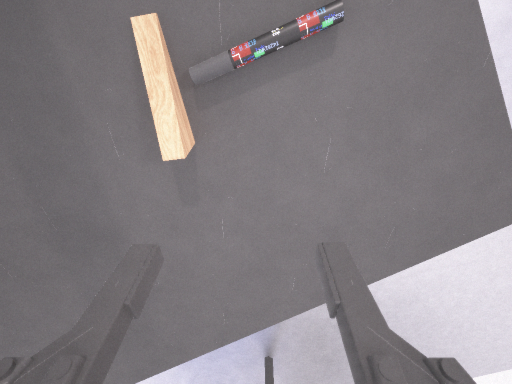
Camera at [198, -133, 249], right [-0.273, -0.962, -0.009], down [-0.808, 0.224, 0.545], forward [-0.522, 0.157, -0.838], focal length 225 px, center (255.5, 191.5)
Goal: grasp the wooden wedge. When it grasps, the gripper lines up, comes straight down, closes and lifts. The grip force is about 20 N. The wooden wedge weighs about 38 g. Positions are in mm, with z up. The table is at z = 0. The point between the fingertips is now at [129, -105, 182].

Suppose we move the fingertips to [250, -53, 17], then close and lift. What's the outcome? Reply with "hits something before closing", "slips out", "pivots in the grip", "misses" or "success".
misses

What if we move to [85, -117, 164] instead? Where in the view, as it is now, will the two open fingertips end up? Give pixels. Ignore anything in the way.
[227, 275] and [339, 274]

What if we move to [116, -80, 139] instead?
[160, 221] and [263, 219]

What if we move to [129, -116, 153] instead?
[199, 207] and [324, 205]

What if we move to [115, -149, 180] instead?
[268, 251] and [419, 250]

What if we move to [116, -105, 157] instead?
[190, 232] and [309, 231]

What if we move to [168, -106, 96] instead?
[181, 112] and [281, 110]

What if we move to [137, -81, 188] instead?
[93, 261] and [255, 259]

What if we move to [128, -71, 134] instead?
[142, 205] and [245, 203]
